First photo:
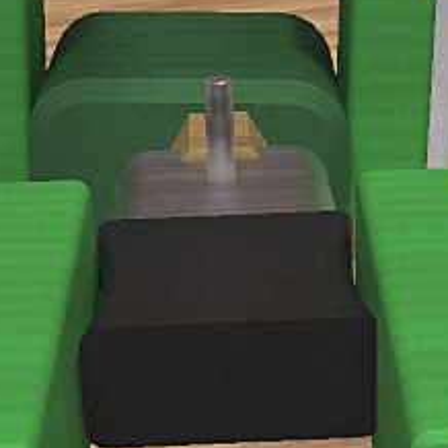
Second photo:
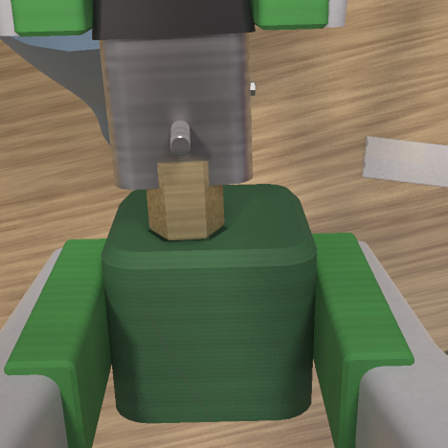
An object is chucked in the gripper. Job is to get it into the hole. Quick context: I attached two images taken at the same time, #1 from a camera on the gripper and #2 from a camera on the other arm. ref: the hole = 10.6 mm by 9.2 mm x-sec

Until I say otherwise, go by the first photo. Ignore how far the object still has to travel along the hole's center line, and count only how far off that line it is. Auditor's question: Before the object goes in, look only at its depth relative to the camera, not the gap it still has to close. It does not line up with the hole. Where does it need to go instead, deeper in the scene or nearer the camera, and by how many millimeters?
Deeper in the scene, 3.7 mm
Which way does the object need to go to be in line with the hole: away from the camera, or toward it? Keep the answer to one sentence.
It needs to go away from the camera.
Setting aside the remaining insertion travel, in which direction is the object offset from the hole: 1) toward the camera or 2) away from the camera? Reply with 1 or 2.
1
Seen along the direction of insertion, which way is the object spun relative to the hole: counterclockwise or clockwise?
It's spun counterclockwise.
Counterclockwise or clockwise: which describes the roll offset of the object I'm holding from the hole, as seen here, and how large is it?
Counterclockwise, 2°.
